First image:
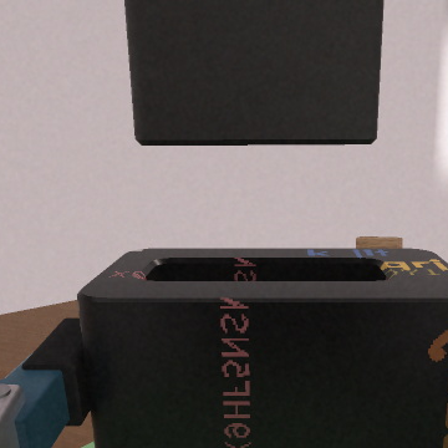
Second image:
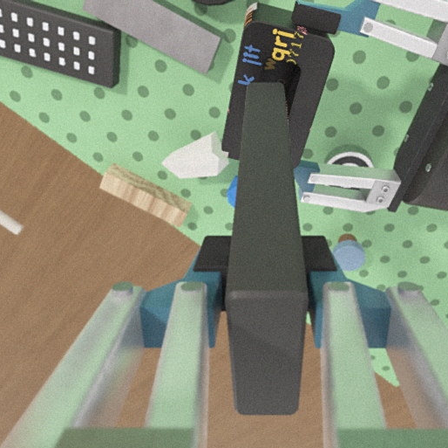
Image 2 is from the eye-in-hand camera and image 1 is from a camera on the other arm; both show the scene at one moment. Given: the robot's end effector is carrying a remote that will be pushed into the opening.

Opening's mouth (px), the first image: x=266, y=268
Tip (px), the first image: x=255, y=144
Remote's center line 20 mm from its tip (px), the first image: x=253, y=31
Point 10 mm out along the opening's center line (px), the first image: x=265, y=219
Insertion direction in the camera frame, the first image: [0.00, 0.94, 0.33]
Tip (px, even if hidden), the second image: x=265, y=130
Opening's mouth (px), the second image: x=272, y=109
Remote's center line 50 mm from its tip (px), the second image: x=265, y=183
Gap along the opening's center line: 24.2 mm
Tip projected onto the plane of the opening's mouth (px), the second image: x=265, y=111
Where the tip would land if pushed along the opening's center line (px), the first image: x=256, y=265

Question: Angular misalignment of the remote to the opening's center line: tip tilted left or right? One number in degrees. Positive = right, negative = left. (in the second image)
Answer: 0

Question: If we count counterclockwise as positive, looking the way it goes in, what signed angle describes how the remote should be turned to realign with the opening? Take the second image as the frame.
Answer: -14°

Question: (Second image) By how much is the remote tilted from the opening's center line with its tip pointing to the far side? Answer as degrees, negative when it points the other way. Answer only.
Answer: 0

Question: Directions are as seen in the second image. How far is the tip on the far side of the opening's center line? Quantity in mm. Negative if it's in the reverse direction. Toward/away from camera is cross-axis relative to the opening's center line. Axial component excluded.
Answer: +1.2

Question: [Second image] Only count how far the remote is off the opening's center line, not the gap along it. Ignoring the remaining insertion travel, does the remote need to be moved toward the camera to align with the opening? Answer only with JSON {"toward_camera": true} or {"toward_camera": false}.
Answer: {"toward_camera": true}
